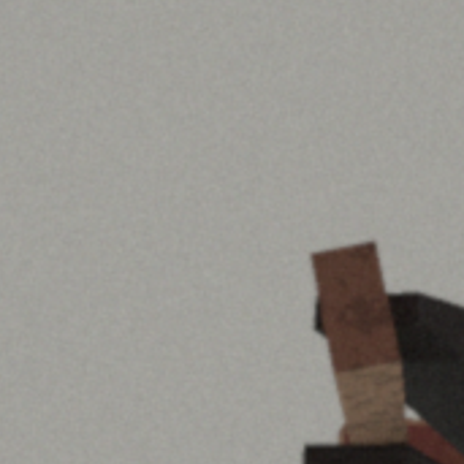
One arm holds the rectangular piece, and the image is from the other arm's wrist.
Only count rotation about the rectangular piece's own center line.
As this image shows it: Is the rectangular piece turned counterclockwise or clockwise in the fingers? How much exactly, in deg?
Counterclockwise, 15°

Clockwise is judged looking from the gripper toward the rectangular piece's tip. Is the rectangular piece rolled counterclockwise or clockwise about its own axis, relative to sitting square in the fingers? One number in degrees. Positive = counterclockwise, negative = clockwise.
-15

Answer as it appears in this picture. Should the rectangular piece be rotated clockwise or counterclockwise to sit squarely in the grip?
Clockwise

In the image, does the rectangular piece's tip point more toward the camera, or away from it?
Toward
